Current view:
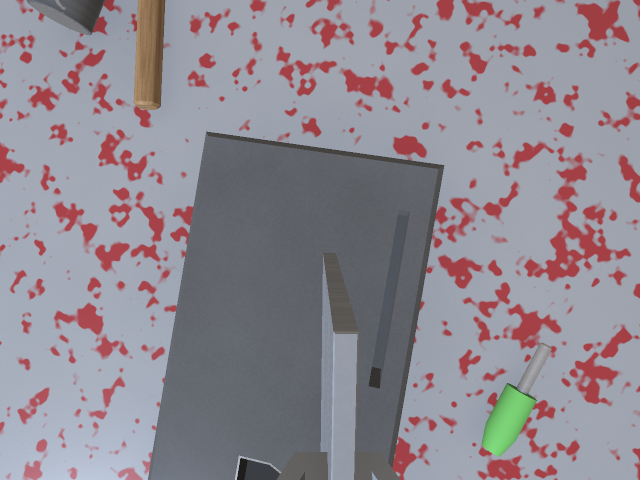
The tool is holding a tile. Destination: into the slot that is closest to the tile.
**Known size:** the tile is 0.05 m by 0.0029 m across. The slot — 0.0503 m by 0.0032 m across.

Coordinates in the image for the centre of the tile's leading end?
[327, 358]
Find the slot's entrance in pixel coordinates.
[389, 298]
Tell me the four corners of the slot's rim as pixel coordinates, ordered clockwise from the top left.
[398, 208], [410, 210], [379, 388], [368, 386]
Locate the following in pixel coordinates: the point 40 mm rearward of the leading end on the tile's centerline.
[336, 463]
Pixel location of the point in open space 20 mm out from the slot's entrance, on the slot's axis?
[389, 307]
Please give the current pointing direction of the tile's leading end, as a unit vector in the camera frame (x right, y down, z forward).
[-0.02, -0.14, 0.99]
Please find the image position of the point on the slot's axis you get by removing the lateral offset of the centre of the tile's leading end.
[389, 309]
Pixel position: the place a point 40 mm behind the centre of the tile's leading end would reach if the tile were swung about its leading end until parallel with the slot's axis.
[293, 421]
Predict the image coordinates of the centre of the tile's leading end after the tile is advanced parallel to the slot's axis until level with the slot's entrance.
[338, 339]
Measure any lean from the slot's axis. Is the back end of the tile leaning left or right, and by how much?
Right, 9.0°
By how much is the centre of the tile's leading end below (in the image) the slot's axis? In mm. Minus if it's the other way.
11.6
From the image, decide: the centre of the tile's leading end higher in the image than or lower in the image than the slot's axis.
lower
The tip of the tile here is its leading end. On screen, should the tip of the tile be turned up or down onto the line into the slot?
down
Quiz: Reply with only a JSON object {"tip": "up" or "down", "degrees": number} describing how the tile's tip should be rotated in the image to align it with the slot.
{"tip": "down", "degrees": 8.8}
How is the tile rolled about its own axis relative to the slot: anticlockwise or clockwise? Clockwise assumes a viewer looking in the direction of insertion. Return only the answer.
anticlockwise
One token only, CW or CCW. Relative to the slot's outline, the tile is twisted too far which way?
CCW
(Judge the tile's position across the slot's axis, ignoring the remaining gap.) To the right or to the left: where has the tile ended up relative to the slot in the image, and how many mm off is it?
To the left, 14.3 mm
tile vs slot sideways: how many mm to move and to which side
14.3 mm, right
